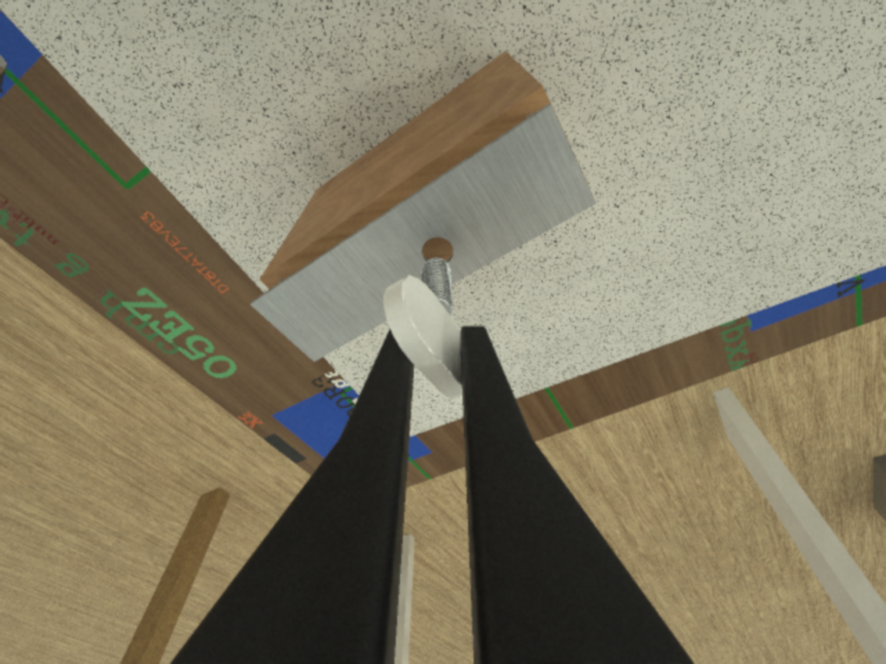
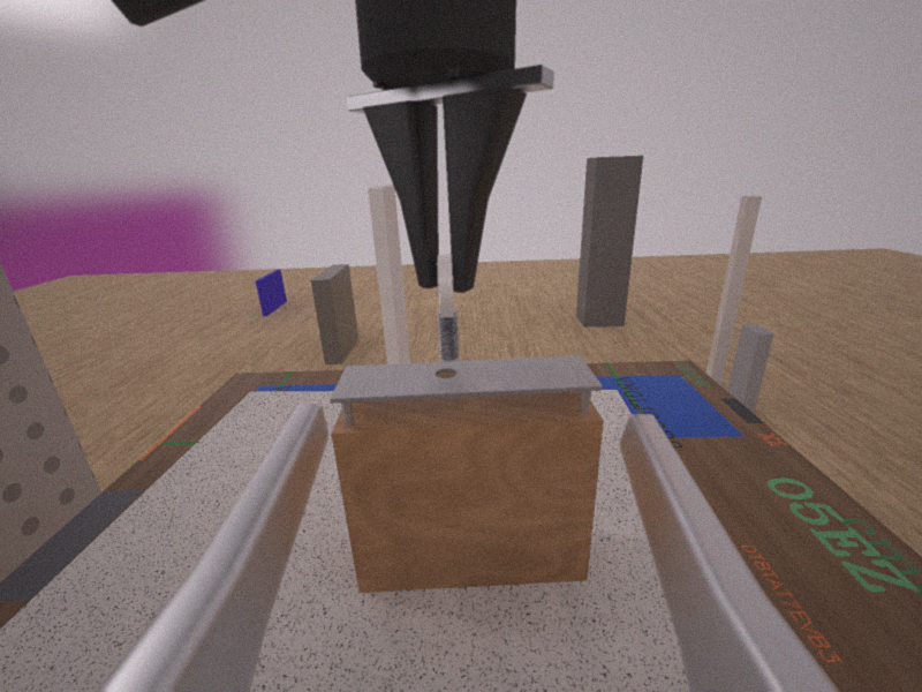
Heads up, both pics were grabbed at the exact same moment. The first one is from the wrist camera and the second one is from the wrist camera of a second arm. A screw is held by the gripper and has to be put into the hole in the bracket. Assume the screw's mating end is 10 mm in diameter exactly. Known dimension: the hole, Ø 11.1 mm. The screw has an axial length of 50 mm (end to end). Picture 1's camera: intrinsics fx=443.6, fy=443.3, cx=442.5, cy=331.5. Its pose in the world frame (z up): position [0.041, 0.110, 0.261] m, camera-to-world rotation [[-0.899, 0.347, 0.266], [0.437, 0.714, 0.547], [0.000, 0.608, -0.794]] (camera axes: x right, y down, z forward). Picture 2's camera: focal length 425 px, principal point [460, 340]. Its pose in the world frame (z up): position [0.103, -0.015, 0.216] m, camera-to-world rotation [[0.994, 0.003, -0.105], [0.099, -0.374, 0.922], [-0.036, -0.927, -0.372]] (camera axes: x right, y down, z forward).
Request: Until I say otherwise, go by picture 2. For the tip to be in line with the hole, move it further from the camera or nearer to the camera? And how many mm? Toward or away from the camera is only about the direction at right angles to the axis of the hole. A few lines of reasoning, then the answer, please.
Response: Picture 2: tip at [449, 358], hole at [446, 373]
Picture 1: tip at [436, 270], hole at [437, 251]
Let g be the gap along the axis, d the offset away from picture 2's camera, and s the offset to the right in picture 2
s ≈ 2.1 mm
In picture 2 it looks 7.4 mm out along the axis: 0.9 g + 0.44 d = 7.4
In picture 1 it looks -0.3 mm across the axis (right is positive): 0.59 d - 0.81 s = -0.3
Solving: g = 7.1 mm, d = 2.4 mm
Answer: 2.4 mm nearer
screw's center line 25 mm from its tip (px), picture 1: [435, 312]
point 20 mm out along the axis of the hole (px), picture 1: [437, 281]
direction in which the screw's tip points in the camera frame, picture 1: [0.00, -0.61, 0.79]
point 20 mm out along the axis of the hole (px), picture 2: [444, 335]
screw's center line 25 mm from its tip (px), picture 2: [447, 310]
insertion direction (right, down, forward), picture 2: [0.04, 0.93, 0.37]
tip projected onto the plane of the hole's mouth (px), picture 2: [450, 370]
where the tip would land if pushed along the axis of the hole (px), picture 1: [436, 260]
